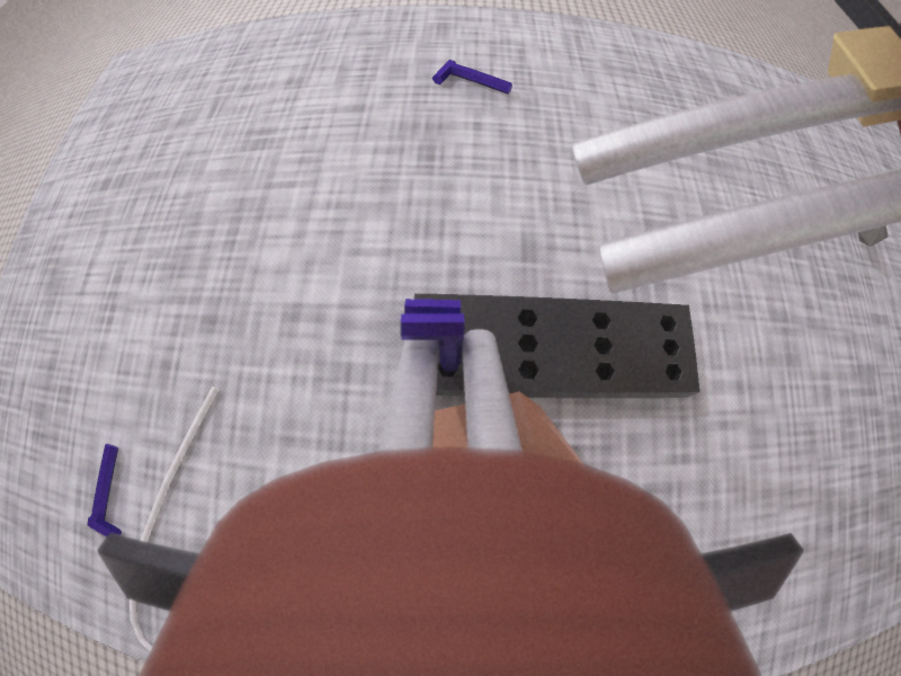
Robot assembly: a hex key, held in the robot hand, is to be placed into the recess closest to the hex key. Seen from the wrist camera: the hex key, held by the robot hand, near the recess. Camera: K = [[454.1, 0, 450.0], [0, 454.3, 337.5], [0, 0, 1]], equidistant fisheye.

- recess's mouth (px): (448,367)
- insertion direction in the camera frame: [0.00, 0.31, 0.95]
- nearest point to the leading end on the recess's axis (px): (447,364)
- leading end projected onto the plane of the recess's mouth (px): (450,366)
